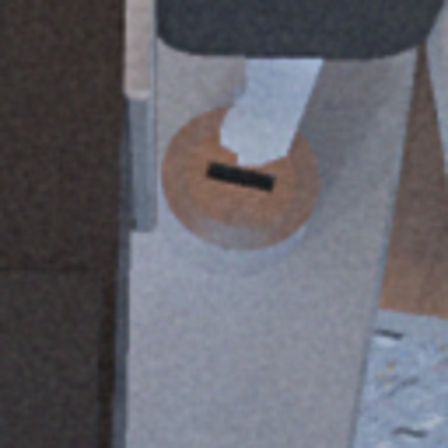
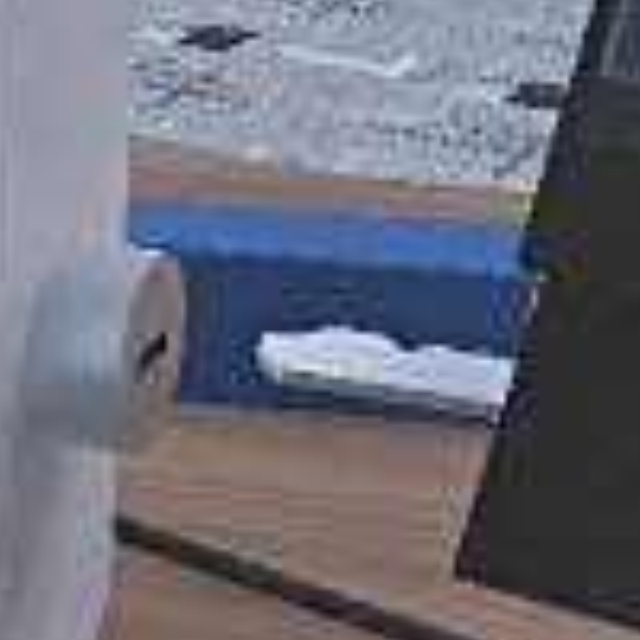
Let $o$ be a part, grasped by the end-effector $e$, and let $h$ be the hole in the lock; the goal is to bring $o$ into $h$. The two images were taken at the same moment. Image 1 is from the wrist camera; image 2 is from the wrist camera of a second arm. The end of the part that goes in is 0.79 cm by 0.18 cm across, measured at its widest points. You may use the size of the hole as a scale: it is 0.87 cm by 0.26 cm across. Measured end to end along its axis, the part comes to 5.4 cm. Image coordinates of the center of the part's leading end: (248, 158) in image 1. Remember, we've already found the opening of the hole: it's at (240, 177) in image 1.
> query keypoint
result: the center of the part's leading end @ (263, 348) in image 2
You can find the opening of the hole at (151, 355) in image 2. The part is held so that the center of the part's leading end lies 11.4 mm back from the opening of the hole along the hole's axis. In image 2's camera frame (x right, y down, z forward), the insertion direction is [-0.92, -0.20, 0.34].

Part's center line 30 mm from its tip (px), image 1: (288, 34)
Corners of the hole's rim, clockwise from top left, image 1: (209, 160), (276, 175), (272, 193), (204, 178)
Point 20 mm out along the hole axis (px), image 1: (263, 107)
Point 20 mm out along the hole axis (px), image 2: (346, 387)
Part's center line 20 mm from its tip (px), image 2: (465, 380)
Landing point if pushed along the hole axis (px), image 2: (152, 330)
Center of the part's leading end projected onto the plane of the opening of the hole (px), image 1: (235, 194)
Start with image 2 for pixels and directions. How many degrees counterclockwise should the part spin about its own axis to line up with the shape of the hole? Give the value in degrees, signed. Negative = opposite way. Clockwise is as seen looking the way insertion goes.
-12.9
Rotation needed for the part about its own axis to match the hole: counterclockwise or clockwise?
Clockwise
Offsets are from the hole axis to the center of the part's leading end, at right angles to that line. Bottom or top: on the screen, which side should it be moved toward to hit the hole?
bottom
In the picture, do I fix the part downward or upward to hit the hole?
Fix it downward in the picture.
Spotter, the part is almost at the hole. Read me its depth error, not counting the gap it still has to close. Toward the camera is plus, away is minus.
+0.9 mm
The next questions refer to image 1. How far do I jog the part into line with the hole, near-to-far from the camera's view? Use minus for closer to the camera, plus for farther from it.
+2.6 mm
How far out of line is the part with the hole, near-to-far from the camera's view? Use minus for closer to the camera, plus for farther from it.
-2.6 mm
